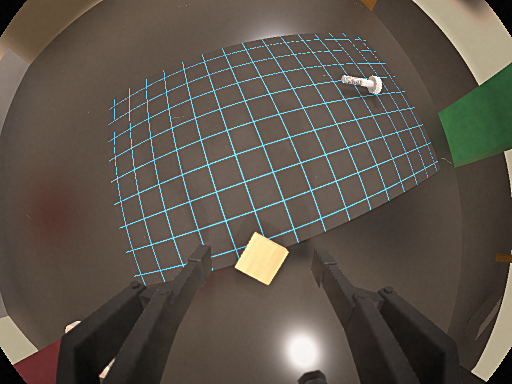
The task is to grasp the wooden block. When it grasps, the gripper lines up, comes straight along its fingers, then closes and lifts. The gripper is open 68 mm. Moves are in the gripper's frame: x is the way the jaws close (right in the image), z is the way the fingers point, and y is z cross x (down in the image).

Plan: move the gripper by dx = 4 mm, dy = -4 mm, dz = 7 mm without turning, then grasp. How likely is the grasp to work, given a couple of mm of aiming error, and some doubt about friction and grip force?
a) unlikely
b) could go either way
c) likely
b

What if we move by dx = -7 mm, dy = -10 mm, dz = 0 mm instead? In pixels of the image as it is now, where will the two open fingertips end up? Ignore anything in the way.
(201, 243) and (304, 246)

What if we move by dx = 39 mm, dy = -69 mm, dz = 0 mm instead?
(274, 152) and (374, 159)
